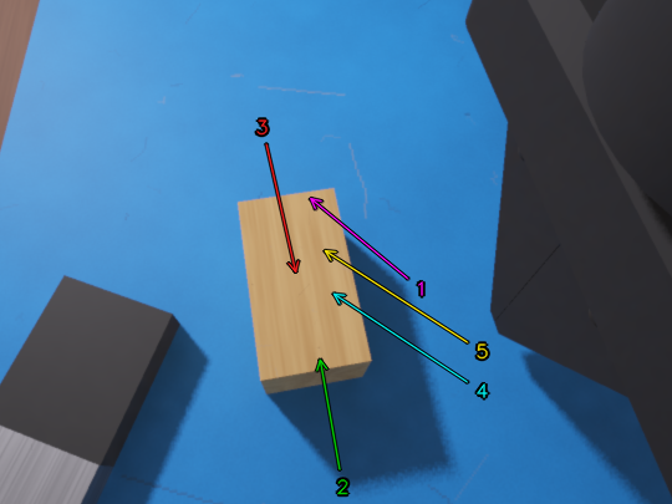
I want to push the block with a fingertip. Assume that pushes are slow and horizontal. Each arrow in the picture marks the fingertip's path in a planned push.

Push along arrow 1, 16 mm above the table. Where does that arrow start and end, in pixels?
From [407, 278] to [310, 198]

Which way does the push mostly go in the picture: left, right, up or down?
left

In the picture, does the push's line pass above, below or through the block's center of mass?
Above it

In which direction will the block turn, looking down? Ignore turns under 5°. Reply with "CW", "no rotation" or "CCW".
CCW
